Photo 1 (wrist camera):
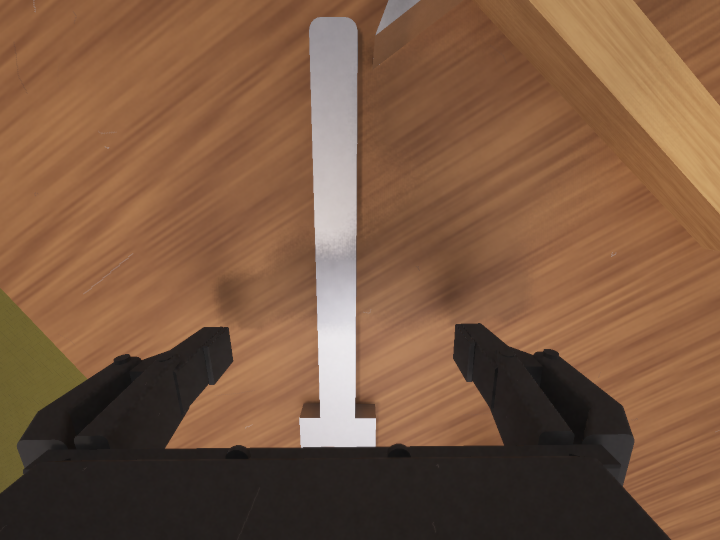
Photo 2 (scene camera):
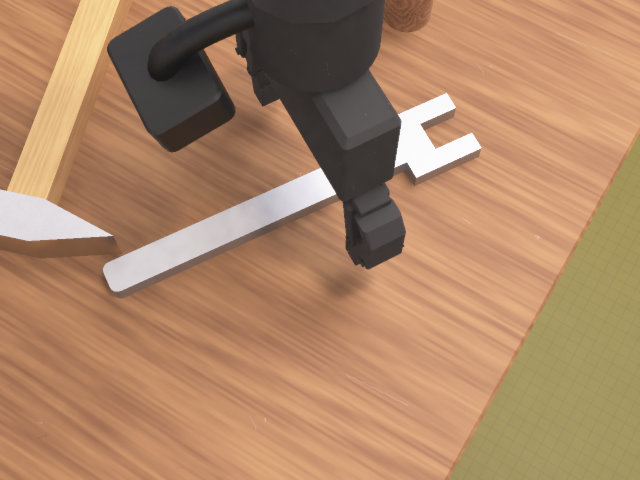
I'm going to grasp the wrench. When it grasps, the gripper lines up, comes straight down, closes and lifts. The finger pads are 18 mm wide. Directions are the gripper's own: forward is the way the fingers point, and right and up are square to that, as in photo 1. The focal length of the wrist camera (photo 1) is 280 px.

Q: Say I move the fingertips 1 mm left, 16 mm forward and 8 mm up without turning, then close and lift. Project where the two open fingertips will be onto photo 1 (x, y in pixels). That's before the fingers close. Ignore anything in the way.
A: (241, 315) and (442, 312)

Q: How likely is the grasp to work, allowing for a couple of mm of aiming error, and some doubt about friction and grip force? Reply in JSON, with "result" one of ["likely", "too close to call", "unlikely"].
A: {"result": "too close to call"}

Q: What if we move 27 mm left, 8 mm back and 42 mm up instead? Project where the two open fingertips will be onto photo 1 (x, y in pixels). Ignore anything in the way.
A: (143, 260) and (399, 256)

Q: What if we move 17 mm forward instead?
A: (246, 328) and (443, 325)

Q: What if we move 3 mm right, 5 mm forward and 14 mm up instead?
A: (238, 311) and (458, 307)

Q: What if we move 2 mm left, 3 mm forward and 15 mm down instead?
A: (234, 368) and (446, 365)

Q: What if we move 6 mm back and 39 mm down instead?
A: (236, 423) and (452, 421)
